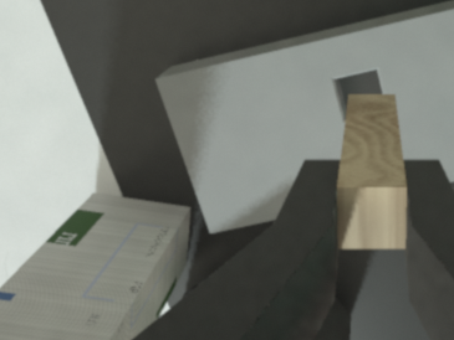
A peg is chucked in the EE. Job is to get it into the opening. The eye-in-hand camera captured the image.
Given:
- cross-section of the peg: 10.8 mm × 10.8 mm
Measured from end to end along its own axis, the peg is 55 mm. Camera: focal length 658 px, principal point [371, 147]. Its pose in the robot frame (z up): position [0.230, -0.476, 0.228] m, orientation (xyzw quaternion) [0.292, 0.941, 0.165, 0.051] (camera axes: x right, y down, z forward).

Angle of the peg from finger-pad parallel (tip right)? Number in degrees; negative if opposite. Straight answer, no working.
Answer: 0
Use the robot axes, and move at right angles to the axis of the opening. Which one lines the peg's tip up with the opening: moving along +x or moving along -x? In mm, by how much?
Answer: +x, 3.8 mm
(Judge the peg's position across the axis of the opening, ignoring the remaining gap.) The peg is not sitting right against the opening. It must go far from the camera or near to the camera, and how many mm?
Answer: Far from the camera, by 2.3 mm.
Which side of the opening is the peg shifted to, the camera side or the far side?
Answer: The camera side, 2.3 mm.
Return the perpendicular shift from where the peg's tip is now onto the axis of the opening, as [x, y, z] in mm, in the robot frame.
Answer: [3.8, 0.1, 0.0]
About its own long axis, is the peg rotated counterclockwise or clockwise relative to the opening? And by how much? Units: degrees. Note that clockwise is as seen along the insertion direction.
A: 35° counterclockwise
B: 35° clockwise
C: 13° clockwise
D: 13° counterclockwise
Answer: C
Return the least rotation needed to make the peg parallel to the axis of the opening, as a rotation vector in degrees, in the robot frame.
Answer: [0, 0, 0]
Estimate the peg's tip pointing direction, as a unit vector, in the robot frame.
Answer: [0.00, 0.00, -1.00]
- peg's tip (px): [371, 116]
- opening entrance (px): [360, 95]
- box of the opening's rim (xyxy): [334, 69, 386, 120]
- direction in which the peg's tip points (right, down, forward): [0.00, -0.34, 0.94]
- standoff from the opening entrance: 26.8 mm
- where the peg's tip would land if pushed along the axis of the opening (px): [371, 87]
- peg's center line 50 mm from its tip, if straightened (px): [371, 205]
